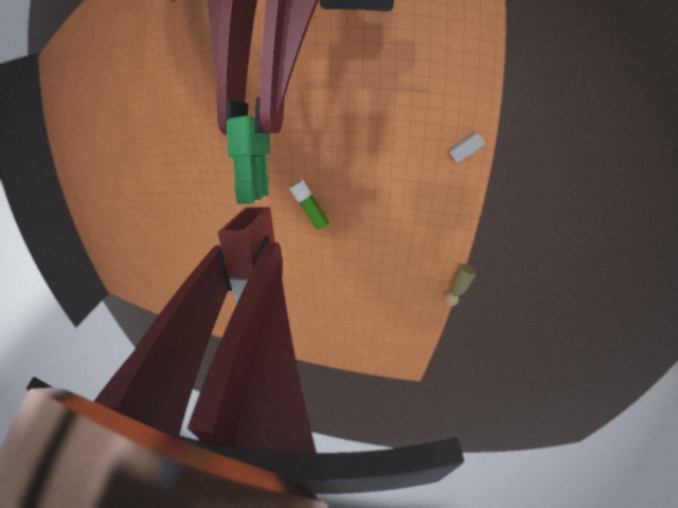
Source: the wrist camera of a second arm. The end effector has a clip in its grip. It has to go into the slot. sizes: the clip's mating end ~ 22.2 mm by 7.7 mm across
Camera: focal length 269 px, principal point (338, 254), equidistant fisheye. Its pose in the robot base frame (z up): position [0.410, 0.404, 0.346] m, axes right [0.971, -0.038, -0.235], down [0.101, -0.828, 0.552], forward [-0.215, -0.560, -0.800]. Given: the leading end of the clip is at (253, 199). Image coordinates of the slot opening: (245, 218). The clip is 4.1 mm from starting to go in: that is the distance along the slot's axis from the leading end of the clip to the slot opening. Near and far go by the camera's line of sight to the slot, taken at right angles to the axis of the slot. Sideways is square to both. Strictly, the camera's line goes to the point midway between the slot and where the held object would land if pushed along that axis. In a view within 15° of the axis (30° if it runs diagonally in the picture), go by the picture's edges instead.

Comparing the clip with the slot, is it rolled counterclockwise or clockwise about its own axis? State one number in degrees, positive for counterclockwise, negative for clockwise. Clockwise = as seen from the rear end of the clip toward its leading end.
+1
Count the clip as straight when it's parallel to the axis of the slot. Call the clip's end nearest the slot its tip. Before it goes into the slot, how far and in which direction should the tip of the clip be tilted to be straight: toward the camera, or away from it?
7° away from the camera
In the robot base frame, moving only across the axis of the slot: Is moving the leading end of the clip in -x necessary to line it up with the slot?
No
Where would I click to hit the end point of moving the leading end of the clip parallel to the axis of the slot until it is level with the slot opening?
(255, 208)
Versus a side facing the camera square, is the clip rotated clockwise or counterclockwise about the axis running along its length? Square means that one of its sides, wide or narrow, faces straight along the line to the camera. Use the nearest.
Clockwise
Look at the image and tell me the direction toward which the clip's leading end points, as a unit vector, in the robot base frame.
[0.02, -0.98, 0.21]
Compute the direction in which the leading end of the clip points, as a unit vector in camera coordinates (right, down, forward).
[0.01, 0.93, 0.37]
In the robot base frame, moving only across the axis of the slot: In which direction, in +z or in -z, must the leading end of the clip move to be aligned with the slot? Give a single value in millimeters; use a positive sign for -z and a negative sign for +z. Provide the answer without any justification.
-11.7
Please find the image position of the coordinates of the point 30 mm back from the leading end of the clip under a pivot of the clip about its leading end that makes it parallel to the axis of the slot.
(246, 132)
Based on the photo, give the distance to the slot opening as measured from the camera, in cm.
11.4 cm
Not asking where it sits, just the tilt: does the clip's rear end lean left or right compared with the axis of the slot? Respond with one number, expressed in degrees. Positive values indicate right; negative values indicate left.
+3
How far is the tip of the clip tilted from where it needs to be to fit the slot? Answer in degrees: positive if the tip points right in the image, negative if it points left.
-3°
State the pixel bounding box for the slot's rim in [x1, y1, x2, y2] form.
[223, 208, 265, 230]
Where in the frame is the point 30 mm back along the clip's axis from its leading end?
(249, 132)
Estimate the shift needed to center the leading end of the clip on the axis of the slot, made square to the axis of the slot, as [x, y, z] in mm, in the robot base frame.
[2.2, 0.9, 11.7]
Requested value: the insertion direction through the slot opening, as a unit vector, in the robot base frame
[0.00, -1.00, 0.08]
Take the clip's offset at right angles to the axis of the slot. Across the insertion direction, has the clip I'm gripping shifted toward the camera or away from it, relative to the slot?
It has shifted away from the camera.
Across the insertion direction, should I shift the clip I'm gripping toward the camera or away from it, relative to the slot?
I should shift it toward the camera.
